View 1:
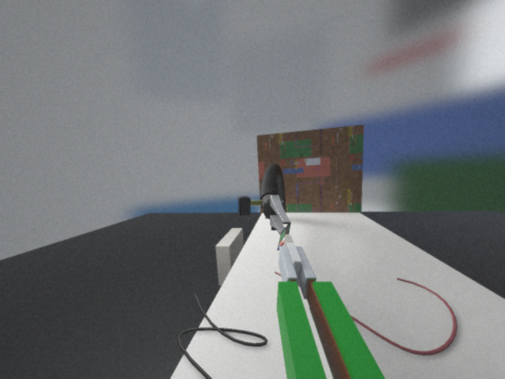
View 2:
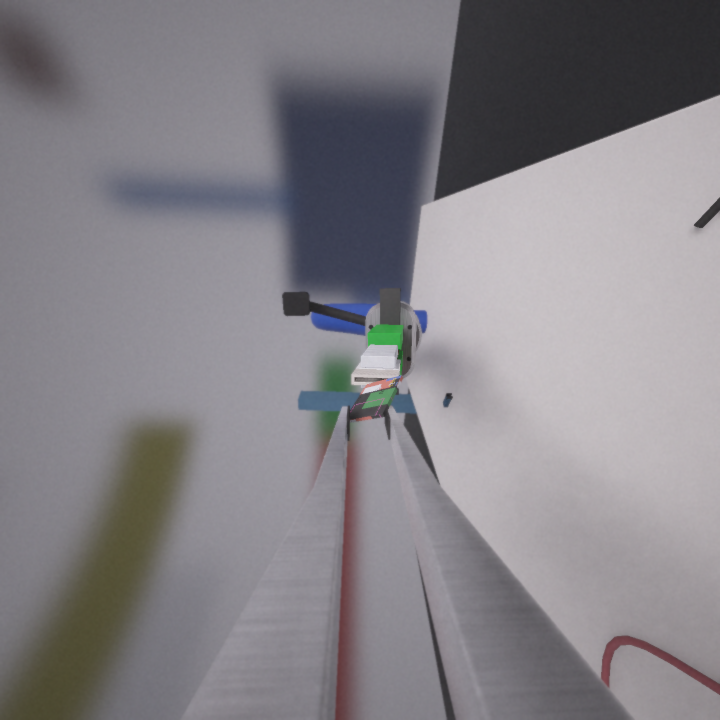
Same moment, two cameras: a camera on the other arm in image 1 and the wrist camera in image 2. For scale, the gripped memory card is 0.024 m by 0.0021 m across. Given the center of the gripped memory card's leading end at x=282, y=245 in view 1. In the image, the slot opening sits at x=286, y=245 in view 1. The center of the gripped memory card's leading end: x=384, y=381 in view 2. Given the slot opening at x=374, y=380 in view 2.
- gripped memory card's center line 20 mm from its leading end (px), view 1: x=284, y=233
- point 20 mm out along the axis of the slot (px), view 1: x=283, y=235
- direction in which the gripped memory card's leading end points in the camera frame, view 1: [-0.31, 0.51, -0.80]
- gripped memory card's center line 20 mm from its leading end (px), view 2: x=371, y=403
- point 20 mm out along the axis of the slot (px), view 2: x=369, y=391
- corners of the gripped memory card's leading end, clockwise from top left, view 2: x=366, y=384, x=401, y=374, x=403, y=378, x=368, y=386
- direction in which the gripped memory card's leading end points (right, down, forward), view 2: [0.39, -0.51, 0.77]
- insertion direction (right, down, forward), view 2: [0.18, -0.23, 0.96]
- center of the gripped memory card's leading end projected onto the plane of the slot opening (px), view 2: x=385, y=375
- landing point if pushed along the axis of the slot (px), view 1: x=283, y=250
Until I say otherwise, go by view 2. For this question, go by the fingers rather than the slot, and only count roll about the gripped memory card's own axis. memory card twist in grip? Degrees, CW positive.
-31.3°
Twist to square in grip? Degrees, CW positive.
+31.3°
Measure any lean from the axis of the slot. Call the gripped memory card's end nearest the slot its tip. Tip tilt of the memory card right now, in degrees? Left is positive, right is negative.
-7.2°
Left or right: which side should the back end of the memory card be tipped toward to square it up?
Right
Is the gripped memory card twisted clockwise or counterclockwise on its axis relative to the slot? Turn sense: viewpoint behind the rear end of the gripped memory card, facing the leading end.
counterclockwise
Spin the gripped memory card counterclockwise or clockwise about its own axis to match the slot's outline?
clockwise
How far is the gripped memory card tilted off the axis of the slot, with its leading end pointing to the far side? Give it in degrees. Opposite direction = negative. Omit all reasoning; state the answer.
-21.7
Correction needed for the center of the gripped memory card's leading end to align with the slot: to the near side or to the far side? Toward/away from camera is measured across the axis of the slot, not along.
far side
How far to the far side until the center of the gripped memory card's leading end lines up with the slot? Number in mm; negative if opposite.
5
